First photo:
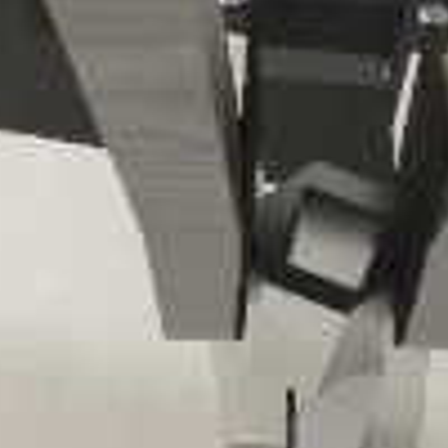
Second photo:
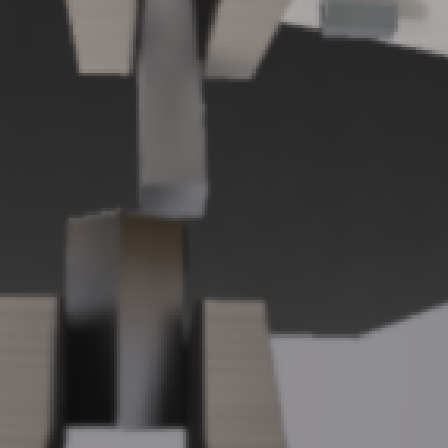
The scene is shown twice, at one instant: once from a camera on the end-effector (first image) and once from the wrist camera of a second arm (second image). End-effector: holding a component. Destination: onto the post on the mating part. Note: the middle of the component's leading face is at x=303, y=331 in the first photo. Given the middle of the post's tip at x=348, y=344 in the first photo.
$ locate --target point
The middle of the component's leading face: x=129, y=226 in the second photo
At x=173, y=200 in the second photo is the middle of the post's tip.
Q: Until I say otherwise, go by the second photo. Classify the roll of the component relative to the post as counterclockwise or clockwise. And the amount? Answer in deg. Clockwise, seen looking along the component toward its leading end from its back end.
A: 20.9 degrees clockwise
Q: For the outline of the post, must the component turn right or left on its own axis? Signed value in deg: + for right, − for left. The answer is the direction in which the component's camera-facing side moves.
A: -20.9
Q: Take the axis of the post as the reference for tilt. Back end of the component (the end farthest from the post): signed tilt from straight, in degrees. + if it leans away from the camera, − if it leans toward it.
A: 13.7°
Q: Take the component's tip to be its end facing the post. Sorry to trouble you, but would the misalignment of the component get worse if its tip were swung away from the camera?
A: No
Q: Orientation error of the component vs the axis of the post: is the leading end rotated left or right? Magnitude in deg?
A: 0.9 degrees right
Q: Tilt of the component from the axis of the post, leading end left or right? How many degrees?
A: 0.9 degrees right
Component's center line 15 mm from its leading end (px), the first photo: x=316, y=287
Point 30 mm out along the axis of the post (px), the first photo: x=383, y=201
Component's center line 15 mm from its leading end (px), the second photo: x=128, y=327
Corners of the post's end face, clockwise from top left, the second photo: x=142, y=184, x=208, y=185, x=202, y=216, x=140, y=215
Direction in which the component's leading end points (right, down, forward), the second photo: [0.02, -1.00, 0.09]
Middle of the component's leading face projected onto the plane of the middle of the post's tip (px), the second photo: x=128, y=203
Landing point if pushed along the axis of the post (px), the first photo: x=300, y=347
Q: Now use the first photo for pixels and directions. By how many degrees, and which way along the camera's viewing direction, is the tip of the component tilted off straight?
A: 13.5° away from the camera
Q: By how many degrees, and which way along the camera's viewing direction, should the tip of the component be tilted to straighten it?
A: 13.5° toward the camera
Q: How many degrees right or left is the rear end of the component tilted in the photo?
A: 2.6° right.
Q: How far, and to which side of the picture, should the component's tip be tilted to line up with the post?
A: 2.6° to the right
